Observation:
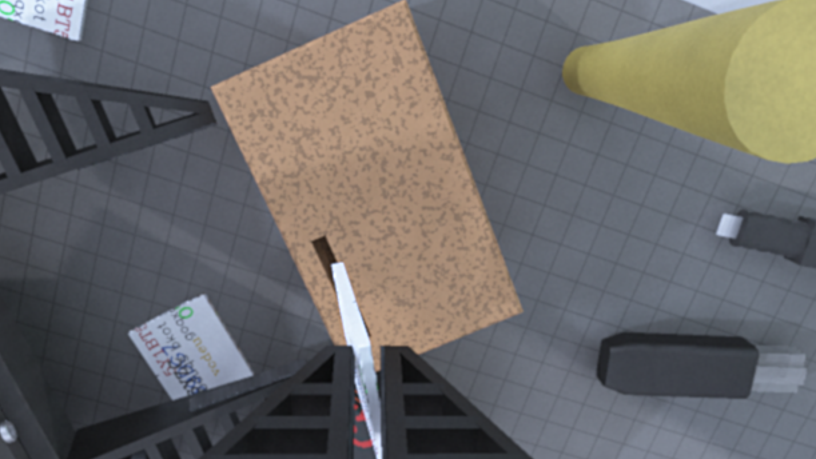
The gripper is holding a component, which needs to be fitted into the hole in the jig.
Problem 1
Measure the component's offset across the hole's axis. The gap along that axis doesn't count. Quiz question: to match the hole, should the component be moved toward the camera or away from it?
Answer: Away from it

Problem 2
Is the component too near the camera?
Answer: Yes

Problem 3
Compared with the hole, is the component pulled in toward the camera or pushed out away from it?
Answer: Pulled in

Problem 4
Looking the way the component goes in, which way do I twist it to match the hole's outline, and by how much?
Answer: Counterclockwise, 14.0°

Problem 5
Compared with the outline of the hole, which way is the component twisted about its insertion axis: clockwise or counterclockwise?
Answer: It's twisted clockwise.

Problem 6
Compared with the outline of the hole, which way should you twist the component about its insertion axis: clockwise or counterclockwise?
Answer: Twist it counterclockwise.

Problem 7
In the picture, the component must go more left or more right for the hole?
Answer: More left

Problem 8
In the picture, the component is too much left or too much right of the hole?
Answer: Too much right

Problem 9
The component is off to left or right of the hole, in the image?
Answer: Right

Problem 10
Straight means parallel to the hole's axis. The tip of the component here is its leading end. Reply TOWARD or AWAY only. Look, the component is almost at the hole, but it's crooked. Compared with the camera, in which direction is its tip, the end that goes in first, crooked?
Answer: TOWARD

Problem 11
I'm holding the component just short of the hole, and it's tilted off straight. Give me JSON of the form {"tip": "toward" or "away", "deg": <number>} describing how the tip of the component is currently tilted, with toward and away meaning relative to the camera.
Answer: {"tip": "toward", "deg": 9.1}

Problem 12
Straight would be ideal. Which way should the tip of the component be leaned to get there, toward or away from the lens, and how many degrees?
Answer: Away from the lens, 9.1°

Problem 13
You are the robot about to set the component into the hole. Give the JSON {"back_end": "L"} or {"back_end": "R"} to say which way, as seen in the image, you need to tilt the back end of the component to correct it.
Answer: {"back_end": "L"}

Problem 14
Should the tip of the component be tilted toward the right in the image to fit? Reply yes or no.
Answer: yes

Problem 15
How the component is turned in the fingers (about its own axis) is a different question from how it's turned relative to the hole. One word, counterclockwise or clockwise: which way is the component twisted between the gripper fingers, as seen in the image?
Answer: counterclockwise

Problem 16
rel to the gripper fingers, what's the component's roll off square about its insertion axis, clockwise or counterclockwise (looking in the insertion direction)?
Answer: counterclockwise
